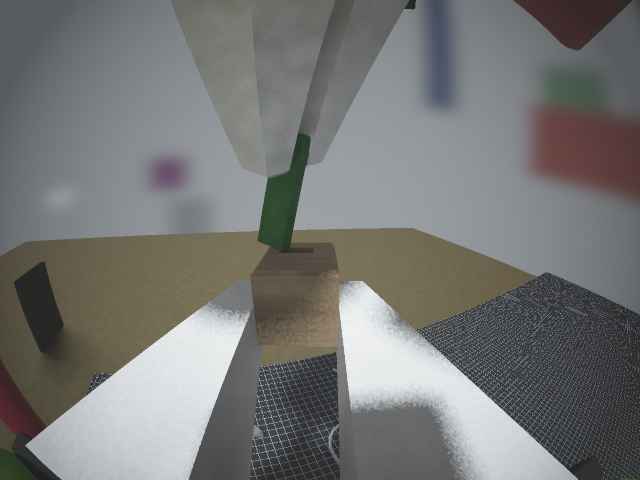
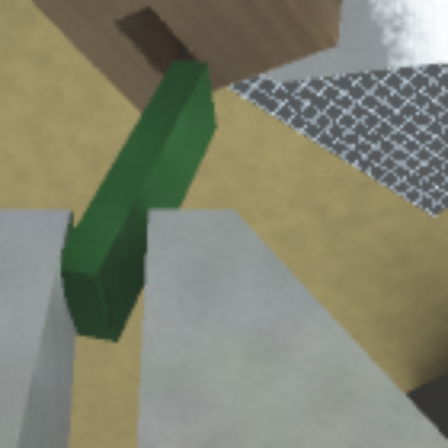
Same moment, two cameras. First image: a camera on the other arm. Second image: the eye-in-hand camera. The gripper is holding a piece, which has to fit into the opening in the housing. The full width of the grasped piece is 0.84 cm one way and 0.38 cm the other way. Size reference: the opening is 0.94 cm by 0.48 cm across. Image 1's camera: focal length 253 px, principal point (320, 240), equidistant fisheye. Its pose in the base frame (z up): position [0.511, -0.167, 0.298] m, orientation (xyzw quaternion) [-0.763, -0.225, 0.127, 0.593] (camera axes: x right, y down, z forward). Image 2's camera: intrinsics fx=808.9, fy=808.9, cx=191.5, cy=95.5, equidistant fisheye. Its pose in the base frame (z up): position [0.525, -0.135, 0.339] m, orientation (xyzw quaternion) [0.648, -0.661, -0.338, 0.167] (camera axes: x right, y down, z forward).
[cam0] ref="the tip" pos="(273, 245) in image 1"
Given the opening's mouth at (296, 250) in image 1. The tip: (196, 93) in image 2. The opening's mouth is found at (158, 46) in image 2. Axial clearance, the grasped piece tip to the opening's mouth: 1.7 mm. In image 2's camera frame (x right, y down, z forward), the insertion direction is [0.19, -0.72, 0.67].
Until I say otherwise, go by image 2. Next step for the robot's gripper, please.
Tilt the piece's rear end 8.5° right and 8.1° farther from the camera, pivoting on its tip. Turn it 26.2° counterclockwise, as seen from its rear end. Shift the piece 5.2 mm left and 3.6 mm closer to the camera. Then push it straight in.

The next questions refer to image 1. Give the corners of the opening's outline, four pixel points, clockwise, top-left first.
(280, 247), (313, 247), (313, 252), (278, 252)

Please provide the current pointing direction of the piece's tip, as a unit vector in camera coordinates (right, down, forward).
[-0.20, 0.95, 0.25]

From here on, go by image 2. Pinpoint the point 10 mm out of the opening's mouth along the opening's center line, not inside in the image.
(136, 116)

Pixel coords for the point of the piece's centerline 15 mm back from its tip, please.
(148, 186)

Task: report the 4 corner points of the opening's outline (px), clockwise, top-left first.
(113, 23), (148, 7), (203, 68), (167, 82)

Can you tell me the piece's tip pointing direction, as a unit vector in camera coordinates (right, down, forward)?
[0.30, -0.57, 0.76]

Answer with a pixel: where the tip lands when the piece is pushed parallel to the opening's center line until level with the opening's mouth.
(199, 82)

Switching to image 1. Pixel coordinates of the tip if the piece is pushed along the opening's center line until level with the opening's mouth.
(273, 250)
